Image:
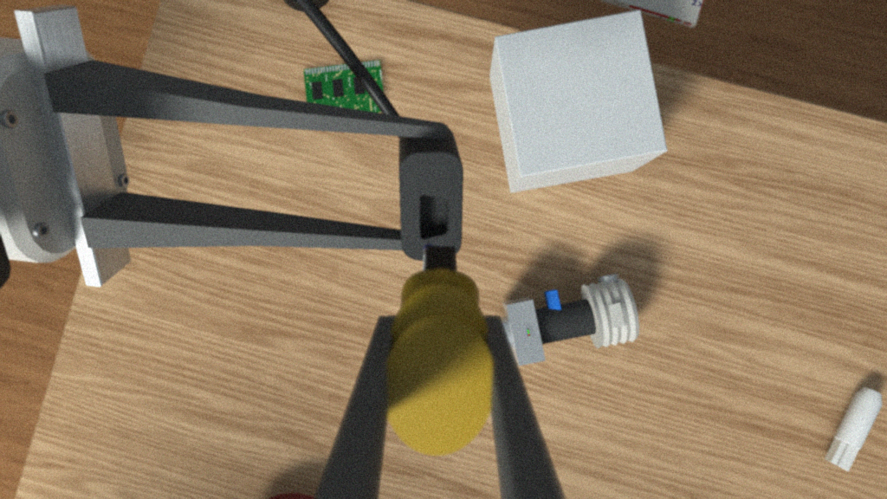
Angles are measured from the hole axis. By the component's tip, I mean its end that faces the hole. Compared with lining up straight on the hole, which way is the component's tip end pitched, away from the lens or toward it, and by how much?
Away from the lens, 7°
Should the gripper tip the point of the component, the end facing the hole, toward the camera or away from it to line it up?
Toward the camera
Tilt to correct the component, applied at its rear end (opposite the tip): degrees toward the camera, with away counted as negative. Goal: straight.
-7°
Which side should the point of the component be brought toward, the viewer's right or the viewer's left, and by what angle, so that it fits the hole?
The viewer's left, 3°
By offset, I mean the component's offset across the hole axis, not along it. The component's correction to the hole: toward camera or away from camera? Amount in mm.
Toward camera, 2 mm.
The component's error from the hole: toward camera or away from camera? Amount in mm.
Away from camera, 2 mm.
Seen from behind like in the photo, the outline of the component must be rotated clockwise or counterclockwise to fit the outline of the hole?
counterclockwise
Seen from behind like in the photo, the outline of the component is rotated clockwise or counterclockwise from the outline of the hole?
clockwise
